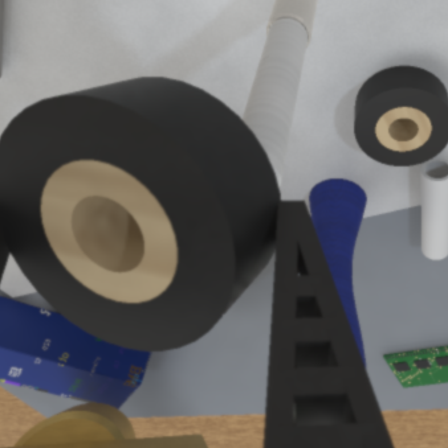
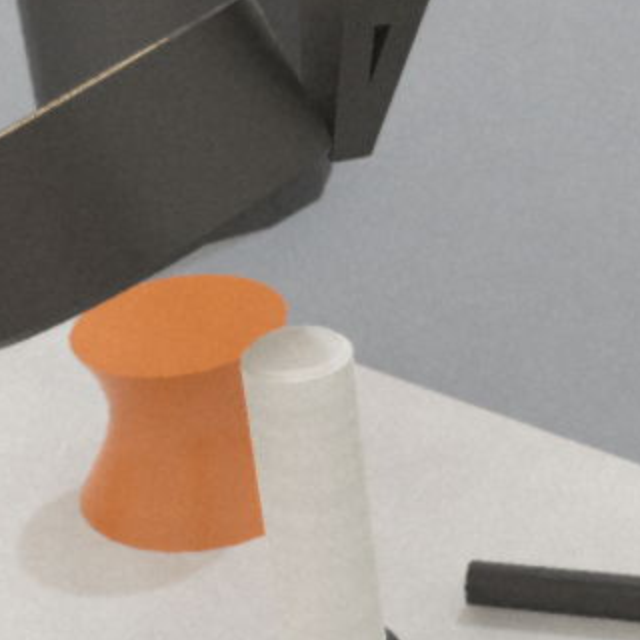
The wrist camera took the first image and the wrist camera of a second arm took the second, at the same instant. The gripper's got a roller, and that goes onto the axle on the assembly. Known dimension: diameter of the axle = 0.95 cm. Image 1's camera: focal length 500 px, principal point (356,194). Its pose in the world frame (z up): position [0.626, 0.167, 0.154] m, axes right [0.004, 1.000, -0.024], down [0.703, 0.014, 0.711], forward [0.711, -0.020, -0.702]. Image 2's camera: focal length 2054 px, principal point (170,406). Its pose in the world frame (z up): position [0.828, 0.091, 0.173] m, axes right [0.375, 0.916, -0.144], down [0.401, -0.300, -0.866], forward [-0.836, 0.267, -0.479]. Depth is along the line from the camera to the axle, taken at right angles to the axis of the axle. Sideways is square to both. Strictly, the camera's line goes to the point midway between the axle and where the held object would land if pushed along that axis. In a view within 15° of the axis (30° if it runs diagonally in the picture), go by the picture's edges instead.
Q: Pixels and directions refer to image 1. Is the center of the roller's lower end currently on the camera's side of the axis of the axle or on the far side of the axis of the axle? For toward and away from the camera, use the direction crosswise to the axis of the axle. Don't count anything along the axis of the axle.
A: camera's side
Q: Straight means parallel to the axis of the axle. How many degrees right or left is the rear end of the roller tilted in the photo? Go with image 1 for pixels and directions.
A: 22° left.
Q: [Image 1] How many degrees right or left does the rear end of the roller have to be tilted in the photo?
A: 22° right.
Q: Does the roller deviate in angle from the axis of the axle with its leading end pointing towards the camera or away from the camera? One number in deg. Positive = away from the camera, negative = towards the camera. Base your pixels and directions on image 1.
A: 16
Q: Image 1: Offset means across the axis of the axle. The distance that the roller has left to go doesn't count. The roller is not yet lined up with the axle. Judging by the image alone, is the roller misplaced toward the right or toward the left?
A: Toward the left
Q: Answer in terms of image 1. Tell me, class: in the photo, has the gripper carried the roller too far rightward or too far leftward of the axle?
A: It has carried it too far leftward.
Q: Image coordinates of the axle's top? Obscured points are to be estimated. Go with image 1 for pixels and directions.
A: (252,181)
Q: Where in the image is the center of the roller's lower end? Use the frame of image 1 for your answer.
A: (176,193)
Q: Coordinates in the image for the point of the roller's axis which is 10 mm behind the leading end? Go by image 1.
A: (132,220)
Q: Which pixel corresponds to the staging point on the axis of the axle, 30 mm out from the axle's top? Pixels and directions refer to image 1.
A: (213,342)
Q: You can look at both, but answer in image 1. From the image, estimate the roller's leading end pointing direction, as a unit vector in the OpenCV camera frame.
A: [0.26, -0.36, 0.90]
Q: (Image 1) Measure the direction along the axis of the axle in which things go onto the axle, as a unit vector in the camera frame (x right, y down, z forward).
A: [0.02, -0.71, 0.70]
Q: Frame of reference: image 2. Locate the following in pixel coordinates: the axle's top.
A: (295,347)
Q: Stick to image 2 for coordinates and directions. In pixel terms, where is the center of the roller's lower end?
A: (153,250)
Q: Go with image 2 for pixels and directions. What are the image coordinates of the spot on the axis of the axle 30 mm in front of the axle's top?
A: (250,5)
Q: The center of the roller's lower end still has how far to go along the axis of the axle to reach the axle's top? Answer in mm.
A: 9 mm
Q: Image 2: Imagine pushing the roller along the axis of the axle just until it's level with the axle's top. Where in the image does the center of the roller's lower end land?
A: (170,349)
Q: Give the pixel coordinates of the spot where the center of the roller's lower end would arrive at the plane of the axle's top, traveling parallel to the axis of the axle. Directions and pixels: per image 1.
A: (192,152)
